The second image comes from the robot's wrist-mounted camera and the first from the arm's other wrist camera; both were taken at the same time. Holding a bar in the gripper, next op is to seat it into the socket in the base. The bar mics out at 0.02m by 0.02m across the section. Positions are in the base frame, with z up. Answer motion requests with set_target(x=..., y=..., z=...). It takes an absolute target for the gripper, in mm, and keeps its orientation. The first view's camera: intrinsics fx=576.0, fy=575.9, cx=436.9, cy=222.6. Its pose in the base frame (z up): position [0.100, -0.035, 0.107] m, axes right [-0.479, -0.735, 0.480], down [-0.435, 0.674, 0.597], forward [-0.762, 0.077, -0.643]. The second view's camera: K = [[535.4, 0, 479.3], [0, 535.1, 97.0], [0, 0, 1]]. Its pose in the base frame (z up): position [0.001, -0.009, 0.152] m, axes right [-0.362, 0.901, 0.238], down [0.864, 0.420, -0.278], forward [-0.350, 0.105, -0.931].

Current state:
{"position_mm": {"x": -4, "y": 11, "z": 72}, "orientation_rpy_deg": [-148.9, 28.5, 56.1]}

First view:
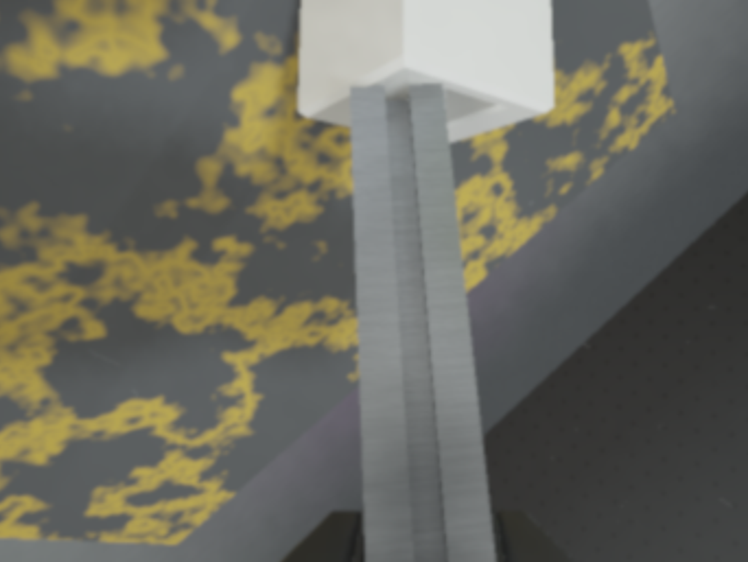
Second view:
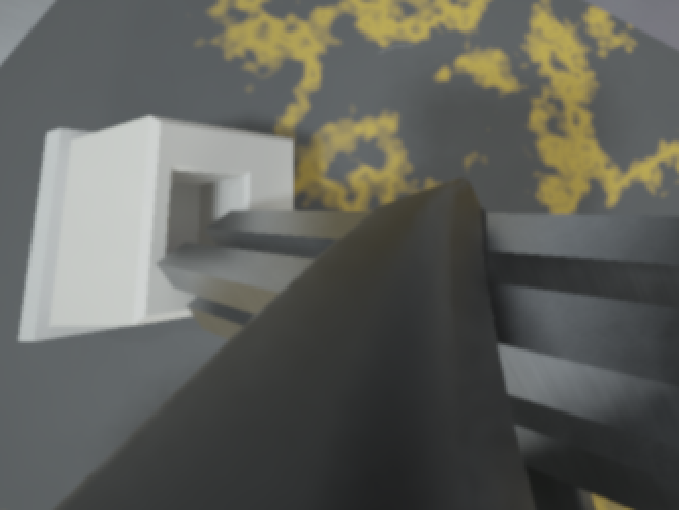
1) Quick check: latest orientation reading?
[-148.9, 28.5, 56.1]

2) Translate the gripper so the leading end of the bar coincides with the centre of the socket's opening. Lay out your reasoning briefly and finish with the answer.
Now at {"x": -4, "y": 11, "z": 72}
Move by {"x": -11, "y": -9, "z": -2}
x: -4 - 11 = -15
y: 11 - 9 = 2
z: 72 - 2 = 70
Answer: set_target(x=-15, y=2, z=70)
